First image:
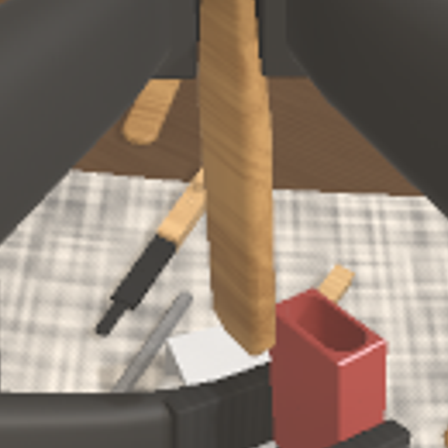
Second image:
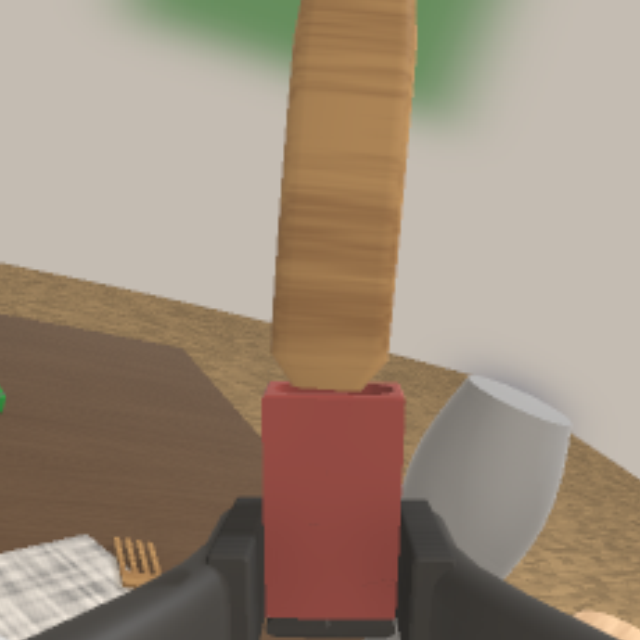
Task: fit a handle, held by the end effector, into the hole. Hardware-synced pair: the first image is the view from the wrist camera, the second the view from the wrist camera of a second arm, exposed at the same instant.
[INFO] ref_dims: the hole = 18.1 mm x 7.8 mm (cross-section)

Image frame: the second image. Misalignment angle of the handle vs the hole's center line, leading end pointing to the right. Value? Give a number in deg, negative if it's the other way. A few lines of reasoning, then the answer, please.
Leading end at (326, 387)
30 mm back along its center line: (345, 151)
If it were straight, that would be at (330, 150)
The difference has a component of 15.3 px to the right
At about 8.2 px/mm, that's 15.3 / 8.2 = 1.9 mm
Its tail end leans asin(1.9 / 30) = 4° that way, so its leading end points to the left
So: -4
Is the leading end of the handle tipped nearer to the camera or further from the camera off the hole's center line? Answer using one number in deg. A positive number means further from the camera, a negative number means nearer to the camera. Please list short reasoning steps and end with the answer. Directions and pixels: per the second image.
If it were straight, the handle would be seen about 78° from end-on
It's seen about 77° from end-on
Its tail end leans 78 - 77 = 1° nearer to the camera, so its leading end points further from the camera
So: 1
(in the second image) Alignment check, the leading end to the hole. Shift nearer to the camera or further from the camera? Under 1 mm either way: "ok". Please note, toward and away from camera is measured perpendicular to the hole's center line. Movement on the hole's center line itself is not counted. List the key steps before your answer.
The second image: leading end at (326, 387), hole at (333, 388)
The first image: leading end at (244, 340), hole at (325, 323)
Let g be the gap along the axis, d the offset away from the second image's camera, and s the offset to the right in the second image
s ≈ -1.0 mm
In the second image it looks 0.2 mm out along the axis: 0.98 g + 0.21 d = 0.2
In the first image it looks -13.2 mm across the axis (right is positive): 0.8 d + 0.6 s = -13.2
Solving: g = 3.6 mm, d = -15.7 mm
So: further
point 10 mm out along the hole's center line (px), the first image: (324, 278)
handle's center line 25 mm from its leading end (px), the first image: (238, 222)
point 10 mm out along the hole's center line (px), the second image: (334, 322)
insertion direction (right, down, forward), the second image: [-0.02, 0.94, 0.33]
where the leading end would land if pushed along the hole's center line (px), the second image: (326, 414)
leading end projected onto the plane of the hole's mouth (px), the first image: (245, 356)
